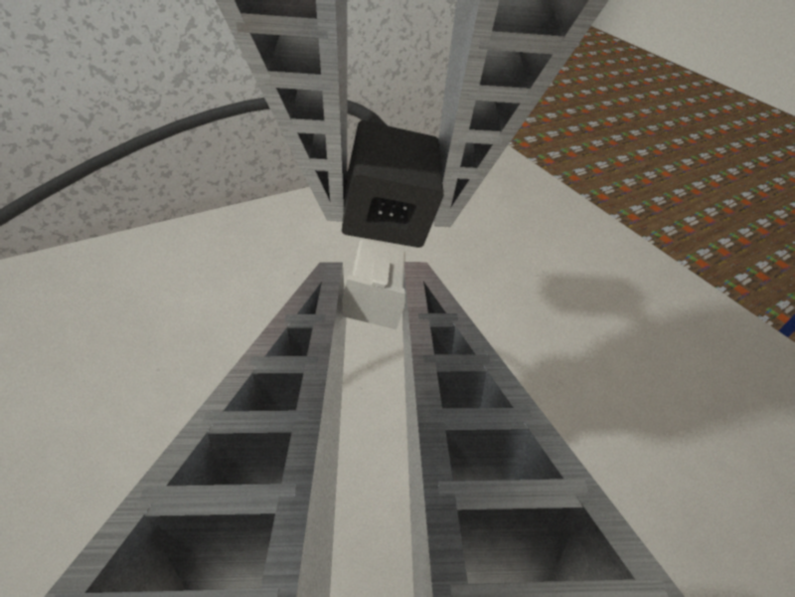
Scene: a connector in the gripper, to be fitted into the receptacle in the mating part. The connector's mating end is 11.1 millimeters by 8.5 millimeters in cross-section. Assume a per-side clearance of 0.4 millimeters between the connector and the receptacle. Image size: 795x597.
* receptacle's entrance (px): [390, 213]
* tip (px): [379, 259]
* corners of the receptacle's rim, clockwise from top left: [372, 196], [417, 204], [408, 230], [365, 222]
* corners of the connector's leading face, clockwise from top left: [360, 238], [406, 250], [396, 280], [352, 269]
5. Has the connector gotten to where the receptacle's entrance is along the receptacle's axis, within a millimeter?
no
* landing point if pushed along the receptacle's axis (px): [380, 207]
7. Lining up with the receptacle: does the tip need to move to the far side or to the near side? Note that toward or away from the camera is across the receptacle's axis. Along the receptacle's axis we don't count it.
far side
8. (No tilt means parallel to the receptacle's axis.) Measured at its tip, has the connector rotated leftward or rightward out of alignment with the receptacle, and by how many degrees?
Rightward, 2.9°
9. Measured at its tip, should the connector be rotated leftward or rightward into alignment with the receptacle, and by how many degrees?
Leftward, 2.9°
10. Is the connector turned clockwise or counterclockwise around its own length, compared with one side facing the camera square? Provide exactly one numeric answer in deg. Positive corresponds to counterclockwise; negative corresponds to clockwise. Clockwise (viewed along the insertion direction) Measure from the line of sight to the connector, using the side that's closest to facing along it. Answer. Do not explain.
-7.1
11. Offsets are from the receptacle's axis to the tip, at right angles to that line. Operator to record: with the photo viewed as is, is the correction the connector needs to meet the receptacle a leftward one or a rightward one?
Rightward
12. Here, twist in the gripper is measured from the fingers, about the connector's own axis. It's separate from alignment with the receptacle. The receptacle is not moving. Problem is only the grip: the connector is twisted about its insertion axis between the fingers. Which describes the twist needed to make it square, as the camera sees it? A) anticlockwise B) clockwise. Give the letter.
A
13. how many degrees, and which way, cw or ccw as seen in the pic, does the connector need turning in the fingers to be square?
14.7° ccw
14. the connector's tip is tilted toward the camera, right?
no
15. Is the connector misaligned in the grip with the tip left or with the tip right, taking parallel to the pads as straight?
right
